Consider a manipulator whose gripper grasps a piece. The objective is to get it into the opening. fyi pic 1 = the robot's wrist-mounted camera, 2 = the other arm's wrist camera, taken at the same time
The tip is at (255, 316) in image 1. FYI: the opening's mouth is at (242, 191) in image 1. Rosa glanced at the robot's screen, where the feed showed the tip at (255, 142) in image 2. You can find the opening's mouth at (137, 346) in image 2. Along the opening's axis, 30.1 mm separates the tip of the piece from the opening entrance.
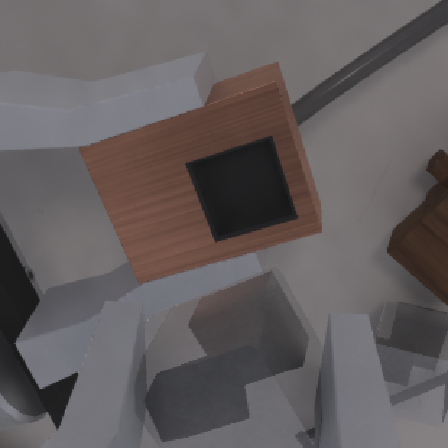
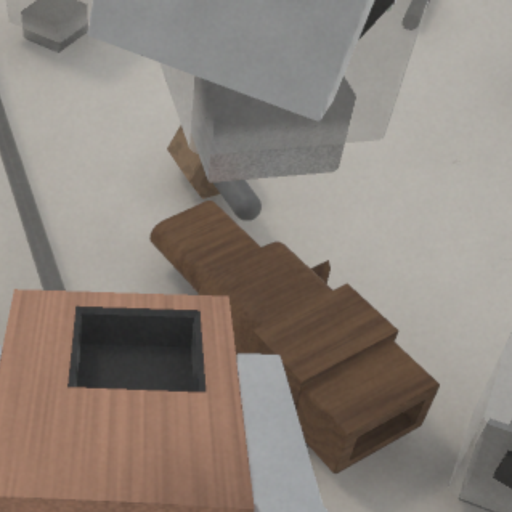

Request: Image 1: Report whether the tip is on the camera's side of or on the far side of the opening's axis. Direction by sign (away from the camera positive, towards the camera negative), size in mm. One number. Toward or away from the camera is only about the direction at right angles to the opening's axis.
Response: 11

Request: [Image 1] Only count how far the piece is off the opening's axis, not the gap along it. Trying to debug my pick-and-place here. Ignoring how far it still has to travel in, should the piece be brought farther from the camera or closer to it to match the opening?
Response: Closer

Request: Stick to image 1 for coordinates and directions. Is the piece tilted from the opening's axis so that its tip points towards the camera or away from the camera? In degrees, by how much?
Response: towards, 3 degrees

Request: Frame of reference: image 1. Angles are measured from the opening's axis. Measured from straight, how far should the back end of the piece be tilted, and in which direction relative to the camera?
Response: 3°, toward the camera

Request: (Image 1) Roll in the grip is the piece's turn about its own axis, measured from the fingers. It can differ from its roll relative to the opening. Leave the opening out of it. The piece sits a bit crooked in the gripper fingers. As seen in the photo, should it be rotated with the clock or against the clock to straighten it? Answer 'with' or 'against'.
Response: with

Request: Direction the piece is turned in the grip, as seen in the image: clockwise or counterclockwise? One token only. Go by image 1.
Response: counterclockwise

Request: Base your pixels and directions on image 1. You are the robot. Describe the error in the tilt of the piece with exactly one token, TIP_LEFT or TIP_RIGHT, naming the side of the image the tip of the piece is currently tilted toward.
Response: TIP_RIGHT

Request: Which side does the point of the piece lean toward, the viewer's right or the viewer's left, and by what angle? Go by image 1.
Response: The viewer's right, 7°

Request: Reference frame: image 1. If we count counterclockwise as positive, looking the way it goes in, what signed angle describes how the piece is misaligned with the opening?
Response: 10°
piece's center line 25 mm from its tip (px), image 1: (226, 403)
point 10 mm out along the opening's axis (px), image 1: (239, 210)
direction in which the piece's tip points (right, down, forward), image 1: [0.24, -0.55, 0.80]
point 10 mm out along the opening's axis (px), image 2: (140, 286)
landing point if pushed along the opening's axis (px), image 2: (226, 348)
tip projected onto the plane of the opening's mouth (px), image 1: (261, 243)
